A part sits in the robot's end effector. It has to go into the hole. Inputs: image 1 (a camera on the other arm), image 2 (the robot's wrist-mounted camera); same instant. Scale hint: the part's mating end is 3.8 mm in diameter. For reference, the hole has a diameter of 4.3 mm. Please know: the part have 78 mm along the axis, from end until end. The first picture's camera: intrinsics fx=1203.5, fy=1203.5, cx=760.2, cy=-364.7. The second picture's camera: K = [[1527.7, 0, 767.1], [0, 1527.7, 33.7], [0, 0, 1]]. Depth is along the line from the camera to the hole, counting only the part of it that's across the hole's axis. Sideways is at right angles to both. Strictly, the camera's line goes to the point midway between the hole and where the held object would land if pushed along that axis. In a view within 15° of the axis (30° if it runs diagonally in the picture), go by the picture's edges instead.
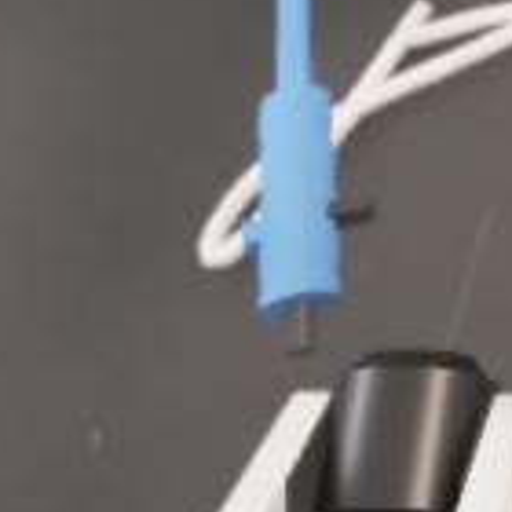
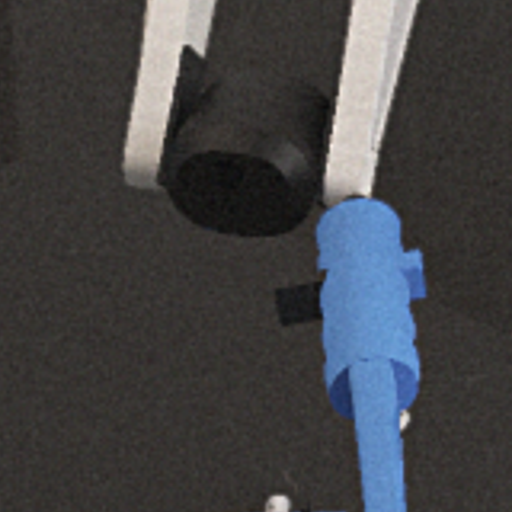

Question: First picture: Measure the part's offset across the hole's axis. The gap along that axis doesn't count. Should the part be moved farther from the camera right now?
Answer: No

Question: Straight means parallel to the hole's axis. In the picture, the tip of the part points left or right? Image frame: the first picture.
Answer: right

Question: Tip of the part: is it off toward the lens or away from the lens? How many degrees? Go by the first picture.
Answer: Toward the lens, 6°

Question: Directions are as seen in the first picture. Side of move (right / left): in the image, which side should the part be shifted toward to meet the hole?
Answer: Right

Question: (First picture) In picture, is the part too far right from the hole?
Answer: No

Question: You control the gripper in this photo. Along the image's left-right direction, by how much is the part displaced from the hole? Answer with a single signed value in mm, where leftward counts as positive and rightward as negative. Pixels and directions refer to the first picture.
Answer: +14.8 mm
